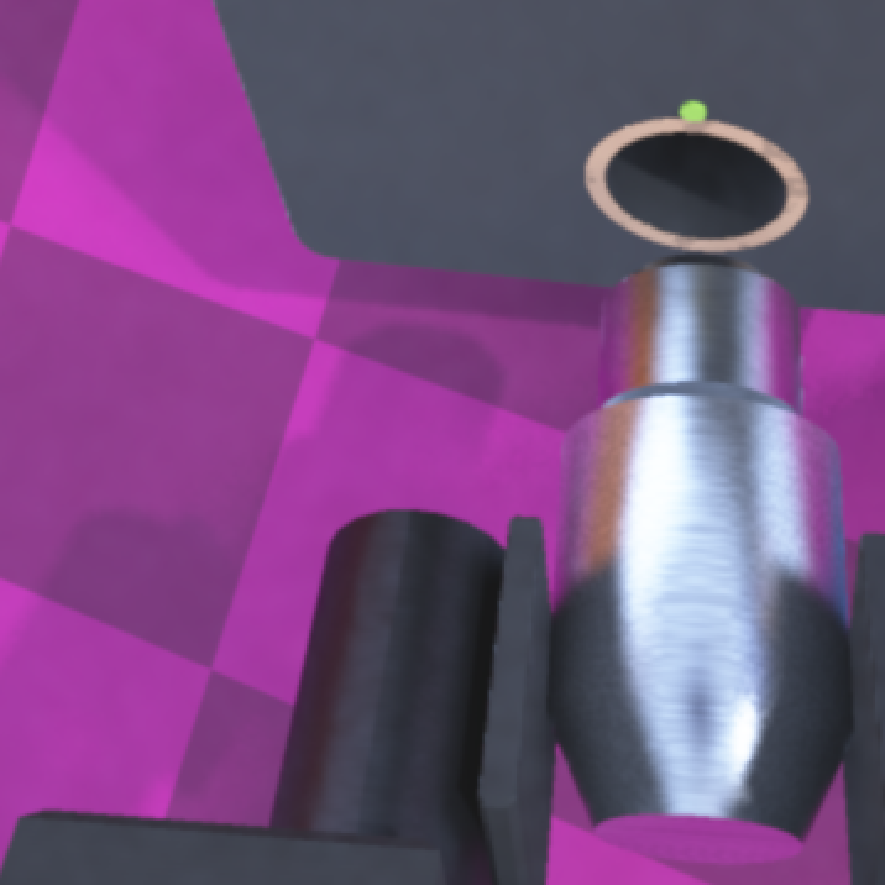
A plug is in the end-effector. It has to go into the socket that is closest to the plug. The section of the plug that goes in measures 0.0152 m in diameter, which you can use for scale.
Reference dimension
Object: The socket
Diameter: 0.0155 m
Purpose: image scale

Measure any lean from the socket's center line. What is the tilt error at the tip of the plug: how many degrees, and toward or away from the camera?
3° toward the camera
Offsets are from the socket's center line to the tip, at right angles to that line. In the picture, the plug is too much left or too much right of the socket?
Too much right
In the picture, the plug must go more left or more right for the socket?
More left
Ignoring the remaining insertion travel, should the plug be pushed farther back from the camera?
Yes.
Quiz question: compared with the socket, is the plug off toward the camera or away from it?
Toward it
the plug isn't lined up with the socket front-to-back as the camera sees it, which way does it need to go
back, away from the camera
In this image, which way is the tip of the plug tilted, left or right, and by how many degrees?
Left, 6 degrees
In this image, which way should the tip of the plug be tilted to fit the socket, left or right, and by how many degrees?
Right, 6 degrees
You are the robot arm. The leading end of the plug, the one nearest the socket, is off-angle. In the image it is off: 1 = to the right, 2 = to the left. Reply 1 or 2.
2
